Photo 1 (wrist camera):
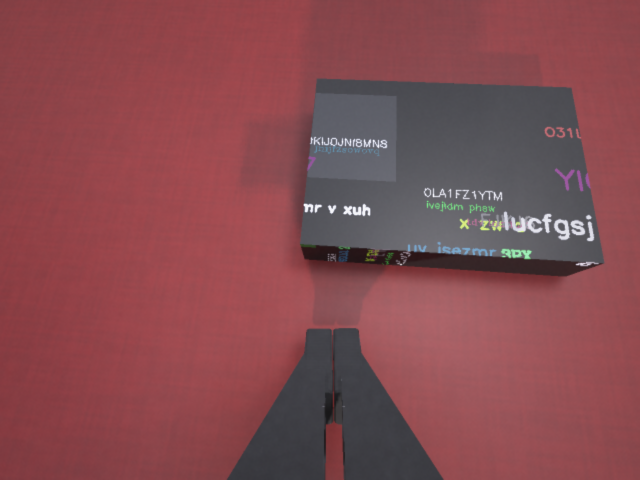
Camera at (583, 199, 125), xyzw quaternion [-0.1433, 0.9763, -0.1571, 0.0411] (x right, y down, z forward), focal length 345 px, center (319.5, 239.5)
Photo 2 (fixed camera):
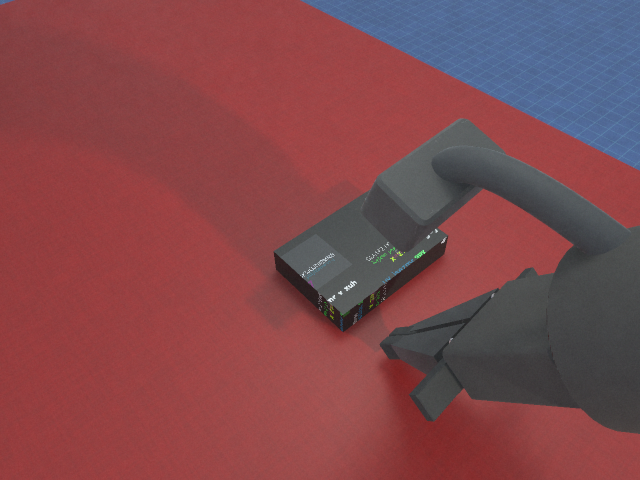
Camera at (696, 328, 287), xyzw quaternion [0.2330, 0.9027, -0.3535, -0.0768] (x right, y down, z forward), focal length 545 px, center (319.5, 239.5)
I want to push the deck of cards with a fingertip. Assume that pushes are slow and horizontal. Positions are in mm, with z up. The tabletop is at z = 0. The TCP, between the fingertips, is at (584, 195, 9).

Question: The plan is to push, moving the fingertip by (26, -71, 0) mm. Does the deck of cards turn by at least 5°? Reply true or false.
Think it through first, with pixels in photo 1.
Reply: The push goes from (332, 342) to (320, 142).
In photo 1, it goes mostly up.
The center of mass is at (436, 174).
The push's line passes left of the center of mass.
Pushing up, left of the center of mass, turns it clockwise.
Answer: true

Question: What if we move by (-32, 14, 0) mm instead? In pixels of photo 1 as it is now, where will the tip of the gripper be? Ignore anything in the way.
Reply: (422, 420)

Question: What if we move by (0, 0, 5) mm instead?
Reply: (332, 341)
